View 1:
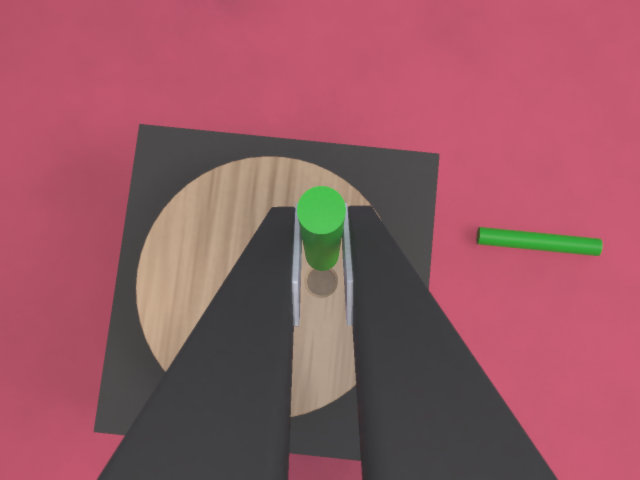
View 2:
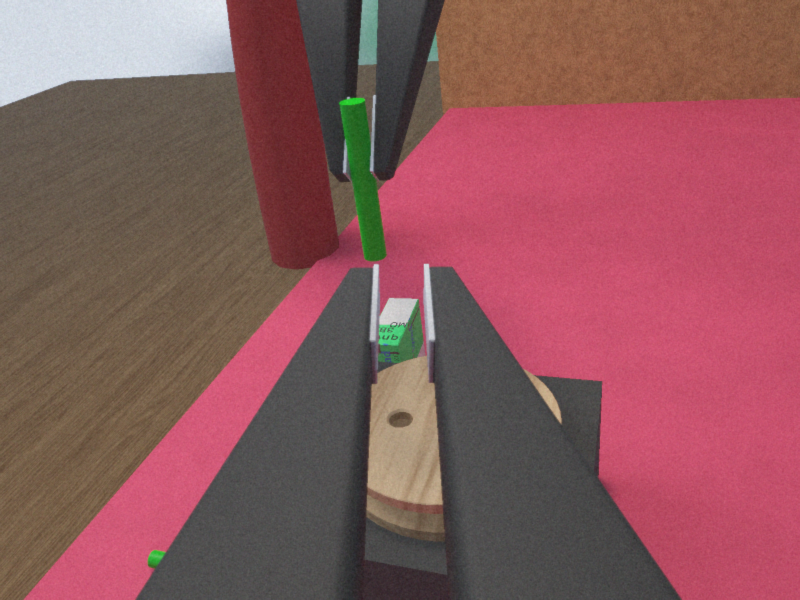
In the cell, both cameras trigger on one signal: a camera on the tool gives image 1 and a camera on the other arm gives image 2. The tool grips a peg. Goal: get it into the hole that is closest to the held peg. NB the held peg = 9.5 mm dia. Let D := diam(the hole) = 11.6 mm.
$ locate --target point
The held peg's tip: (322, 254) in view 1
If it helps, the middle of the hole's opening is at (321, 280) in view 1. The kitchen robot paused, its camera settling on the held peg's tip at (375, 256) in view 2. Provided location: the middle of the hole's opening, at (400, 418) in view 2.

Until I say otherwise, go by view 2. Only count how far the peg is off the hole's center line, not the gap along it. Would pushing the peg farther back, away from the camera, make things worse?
Yes
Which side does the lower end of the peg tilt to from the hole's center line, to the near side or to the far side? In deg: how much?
0°
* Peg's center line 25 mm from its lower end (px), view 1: (321, 240)
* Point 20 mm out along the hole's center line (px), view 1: (320, 275)
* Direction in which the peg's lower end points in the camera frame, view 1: [0.01, 0.15, 0.99]
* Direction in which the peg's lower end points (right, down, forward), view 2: [0.12, 0.86, 0.50]
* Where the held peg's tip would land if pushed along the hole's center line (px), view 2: (399, 416)
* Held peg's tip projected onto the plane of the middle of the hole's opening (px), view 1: (322, 283)
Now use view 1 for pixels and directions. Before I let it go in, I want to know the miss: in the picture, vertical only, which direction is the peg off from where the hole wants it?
Down
